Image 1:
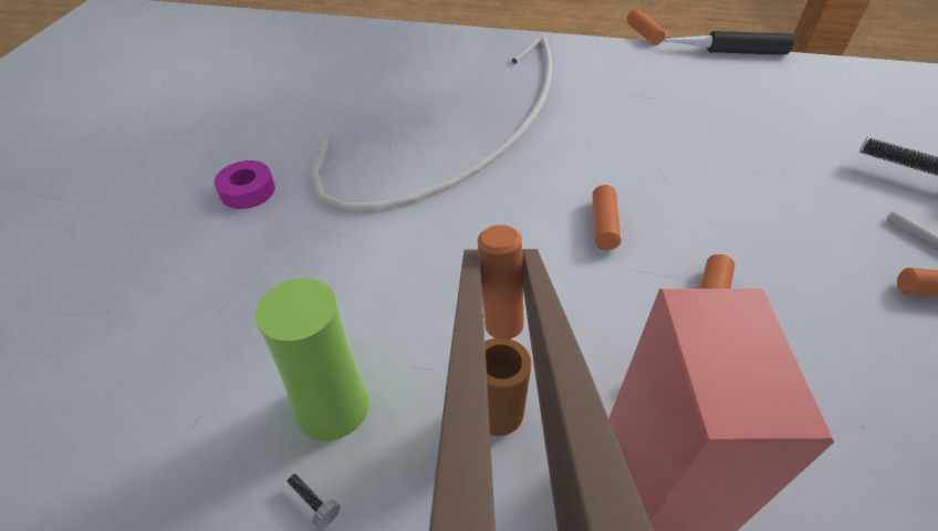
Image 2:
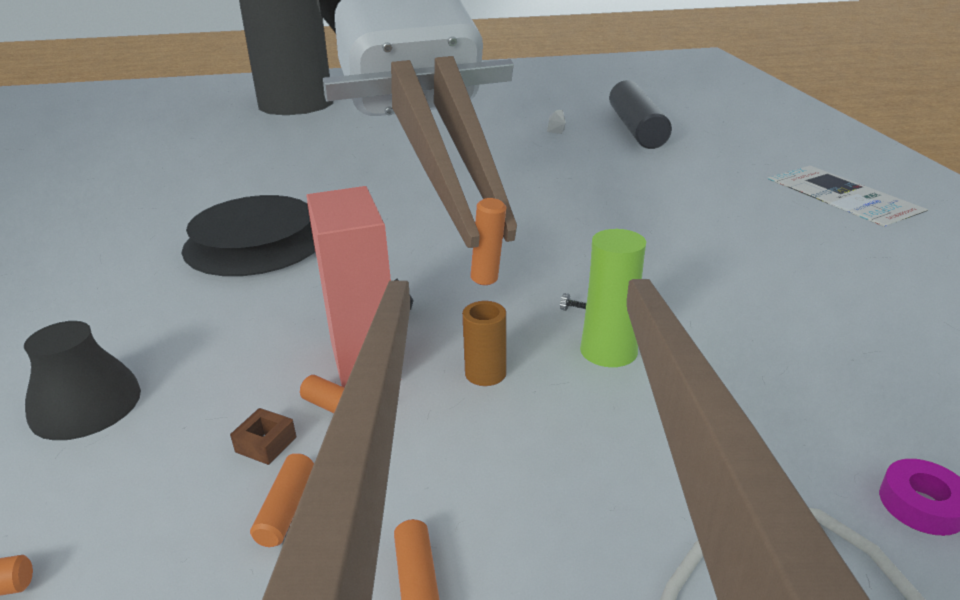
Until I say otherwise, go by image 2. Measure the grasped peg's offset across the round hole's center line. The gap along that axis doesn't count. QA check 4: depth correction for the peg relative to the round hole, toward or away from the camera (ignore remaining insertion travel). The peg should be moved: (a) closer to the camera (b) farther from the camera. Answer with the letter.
b
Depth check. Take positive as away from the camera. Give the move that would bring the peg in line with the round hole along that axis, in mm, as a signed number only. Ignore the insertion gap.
+1.1
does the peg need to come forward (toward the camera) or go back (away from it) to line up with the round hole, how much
back, 1.1 mm
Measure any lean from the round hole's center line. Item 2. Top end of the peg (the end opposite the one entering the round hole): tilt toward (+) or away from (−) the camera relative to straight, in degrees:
3.9°
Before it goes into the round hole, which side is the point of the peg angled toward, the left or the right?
It's angled toward the left.
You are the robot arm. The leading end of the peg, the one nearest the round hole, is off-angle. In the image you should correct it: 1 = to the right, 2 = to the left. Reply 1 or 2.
1
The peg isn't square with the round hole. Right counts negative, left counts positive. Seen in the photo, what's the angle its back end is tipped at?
-6.0°
